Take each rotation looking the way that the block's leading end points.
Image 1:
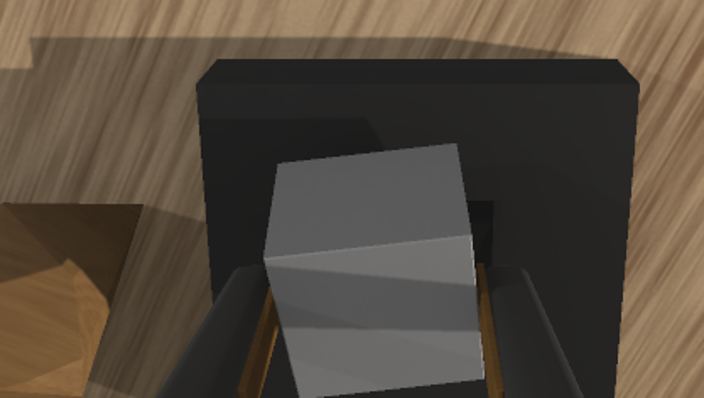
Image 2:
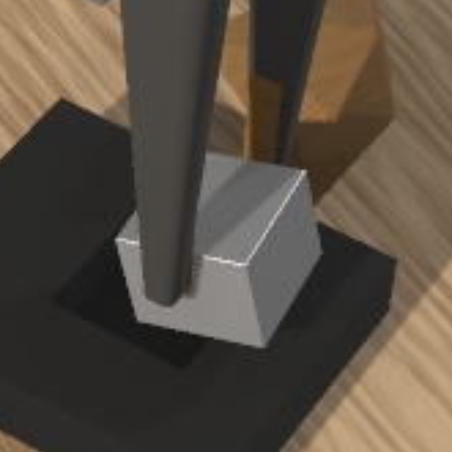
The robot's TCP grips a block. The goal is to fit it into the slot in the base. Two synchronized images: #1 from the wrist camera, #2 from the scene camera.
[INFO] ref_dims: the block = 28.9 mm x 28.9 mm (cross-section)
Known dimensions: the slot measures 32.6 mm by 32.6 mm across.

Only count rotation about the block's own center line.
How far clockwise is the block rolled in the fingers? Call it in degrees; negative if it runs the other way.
-6
